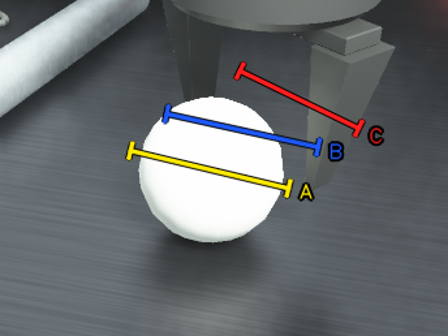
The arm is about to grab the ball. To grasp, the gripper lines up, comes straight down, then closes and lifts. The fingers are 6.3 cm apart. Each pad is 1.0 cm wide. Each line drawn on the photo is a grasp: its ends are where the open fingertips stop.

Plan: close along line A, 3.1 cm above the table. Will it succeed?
Yes.
